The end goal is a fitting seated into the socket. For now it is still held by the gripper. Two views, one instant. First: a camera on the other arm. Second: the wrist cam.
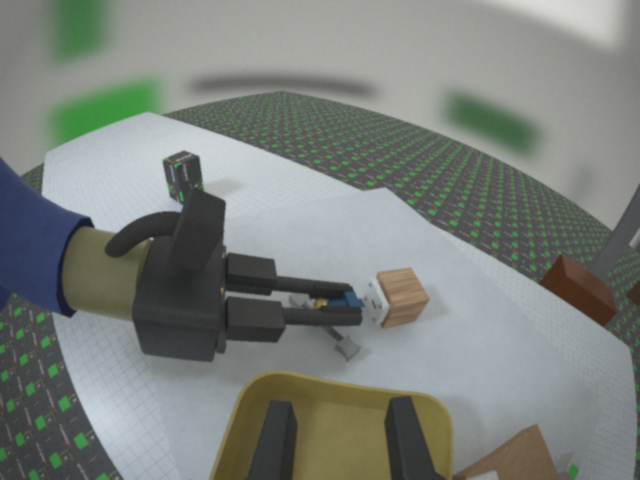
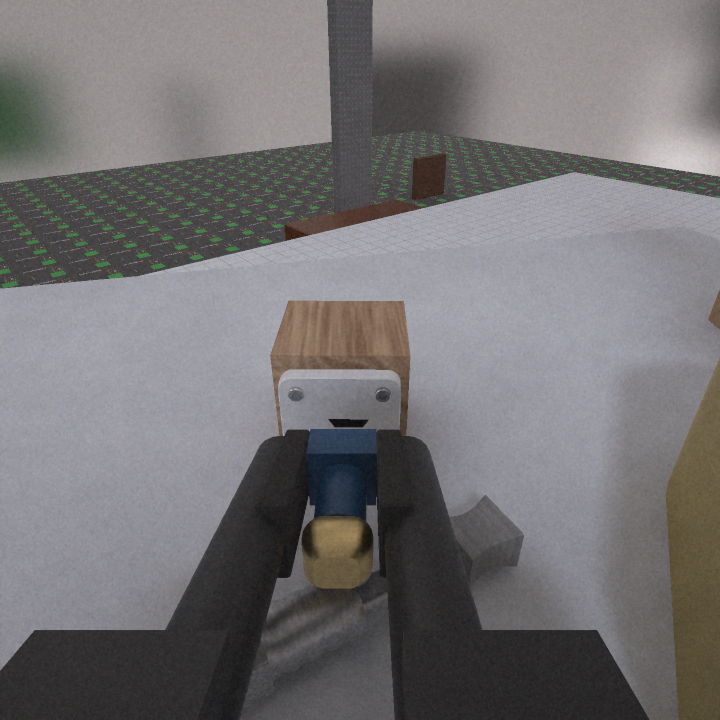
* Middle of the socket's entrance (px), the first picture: (373,304)
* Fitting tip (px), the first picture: (363,303)
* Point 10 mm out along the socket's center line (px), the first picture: (364,305)
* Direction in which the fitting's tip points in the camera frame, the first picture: [0.96, -0.02, 0.29]
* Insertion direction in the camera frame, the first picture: [0.97, -0.07, 0.23]
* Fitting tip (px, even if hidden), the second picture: (345,437)
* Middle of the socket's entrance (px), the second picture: (348,423)
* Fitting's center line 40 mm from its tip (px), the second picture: (338,545)
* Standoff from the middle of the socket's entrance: 1.2 cm
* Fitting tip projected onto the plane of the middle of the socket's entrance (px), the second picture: (347,411)
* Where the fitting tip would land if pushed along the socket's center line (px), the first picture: (374,301)
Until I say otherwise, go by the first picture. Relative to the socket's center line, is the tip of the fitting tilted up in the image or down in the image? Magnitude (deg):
Down, 1.7°
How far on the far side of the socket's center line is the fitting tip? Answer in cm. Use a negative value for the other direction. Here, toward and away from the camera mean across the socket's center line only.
-0.4
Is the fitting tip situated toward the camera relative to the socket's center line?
Yes
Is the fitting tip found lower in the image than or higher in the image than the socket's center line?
Higher
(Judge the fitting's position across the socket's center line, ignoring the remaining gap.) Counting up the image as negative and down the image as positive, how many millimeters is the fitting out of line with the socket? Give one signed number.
-3 mm
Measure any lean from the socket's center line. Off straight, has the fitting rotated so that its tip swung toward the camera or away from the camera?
Away from the camera
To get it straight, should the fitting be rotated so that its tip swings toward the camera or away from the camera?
Toward the camera
